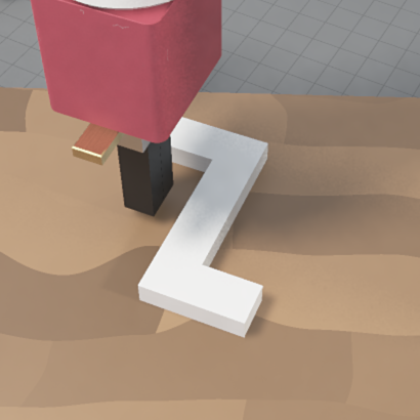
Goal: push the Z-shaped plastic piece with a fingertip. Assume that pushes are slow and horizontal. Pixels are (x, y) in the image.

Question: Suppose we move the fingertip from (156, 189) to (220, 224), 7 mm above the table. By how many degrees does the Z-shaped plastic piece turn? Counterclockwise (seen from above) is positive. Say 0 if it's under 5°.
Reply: 0
